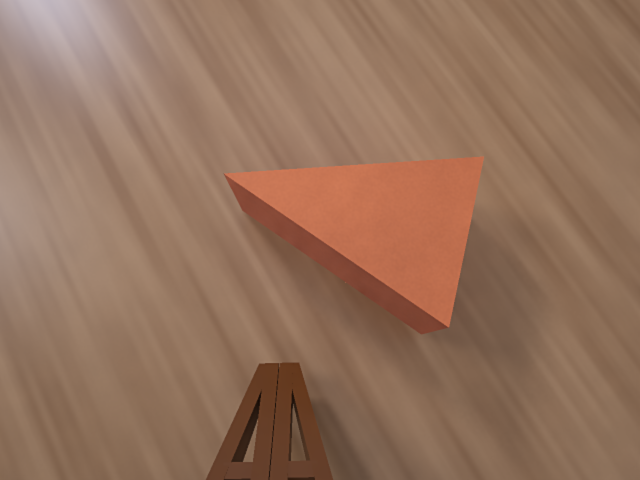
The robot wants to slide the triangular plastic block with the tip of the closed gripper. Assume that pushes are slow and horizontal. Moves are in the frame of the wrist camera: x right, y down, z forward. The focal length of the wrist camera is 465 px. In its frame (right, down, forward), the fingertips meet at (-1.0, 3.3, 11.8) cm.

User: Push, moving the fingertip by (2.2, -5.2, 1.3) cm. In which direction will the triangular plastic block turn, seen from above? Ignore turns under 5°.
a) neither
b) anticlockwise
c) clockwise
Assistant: c
